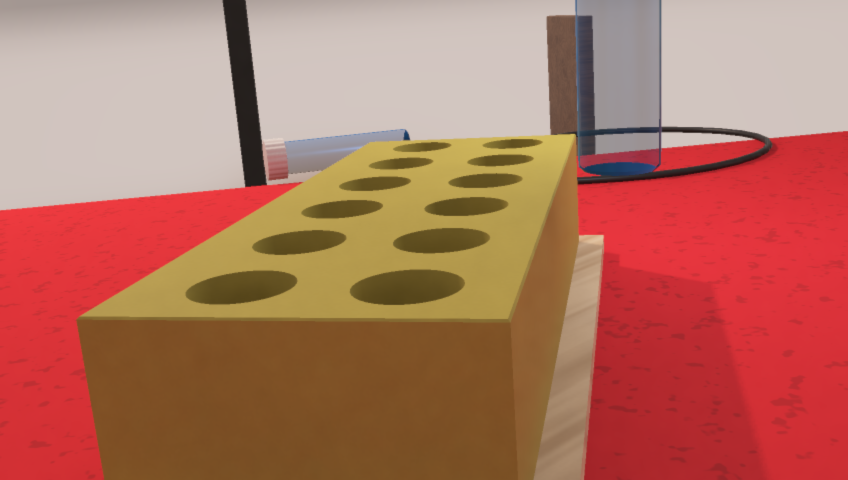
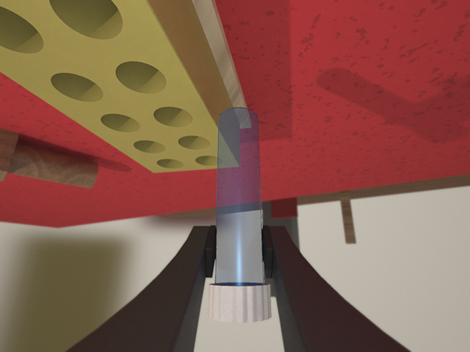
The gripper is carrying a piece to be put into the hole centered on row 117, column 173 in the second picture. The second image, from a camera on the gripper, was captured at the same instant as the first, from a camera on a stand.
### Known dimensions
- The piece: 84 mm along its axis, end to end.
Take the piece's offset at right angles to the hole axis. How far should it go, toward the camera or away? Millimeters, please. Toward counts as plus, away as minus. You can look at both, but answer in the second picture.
-16.5 mm
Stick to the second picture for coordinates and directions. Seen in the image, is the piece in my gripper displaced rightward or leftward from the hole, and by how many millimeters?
Rightward, 31.9 mm
